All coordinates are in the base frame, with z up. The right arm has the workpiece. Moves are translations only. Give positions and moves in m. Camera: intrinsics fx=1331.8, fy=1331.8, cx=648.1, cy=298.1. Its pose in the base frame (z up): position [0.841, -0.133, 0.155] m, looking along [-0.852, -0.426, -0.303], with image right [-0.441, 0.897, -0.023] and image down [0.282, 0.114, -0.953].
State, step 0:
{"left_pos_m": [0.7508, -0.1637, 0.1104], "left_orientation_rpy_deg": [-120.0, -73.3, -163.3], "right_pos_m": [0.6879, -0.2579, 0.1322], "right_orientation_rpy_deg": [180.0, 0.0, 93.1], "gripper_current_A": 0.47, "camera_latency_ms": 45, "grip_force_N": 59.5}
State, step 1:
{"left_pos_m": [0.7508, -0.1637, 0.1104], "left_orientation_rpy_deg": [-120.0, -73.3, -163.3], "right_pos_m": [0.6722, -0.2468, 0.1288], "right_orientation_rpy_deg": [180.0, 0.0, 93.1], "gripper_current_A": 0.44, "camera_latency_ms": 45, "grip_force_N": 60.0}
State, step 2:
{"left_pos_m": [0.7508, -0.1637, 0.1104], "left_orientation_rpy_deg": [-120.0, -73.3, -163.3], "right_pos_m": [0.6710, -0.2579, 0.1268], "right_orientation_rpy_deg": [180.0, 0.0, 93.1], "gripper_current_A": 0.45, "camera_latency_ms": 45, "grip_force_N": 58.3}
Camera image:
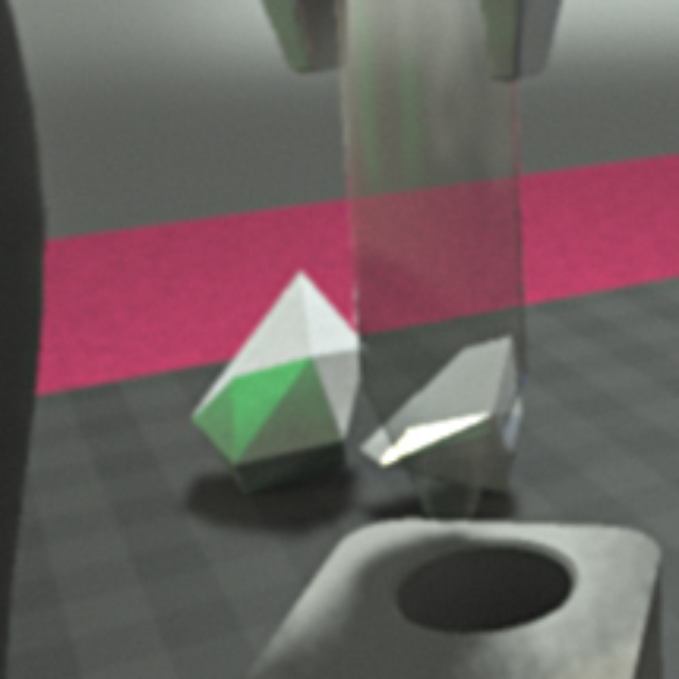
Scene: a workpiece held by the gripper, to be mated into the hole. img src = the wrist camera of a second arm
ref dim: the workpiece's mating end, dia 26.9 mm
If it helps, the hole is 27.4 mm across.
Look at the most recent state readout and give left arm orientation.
[-120.0, -73.3, -163.3]
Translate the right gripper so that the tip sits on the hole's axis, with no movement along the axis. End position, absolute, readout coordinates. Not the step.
[0.6818, -0.2445, 0.1268]
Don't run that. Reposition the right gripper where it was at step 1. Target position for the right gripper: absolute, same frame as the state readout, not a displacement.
[0.6722, -0.2468, 0.1288]
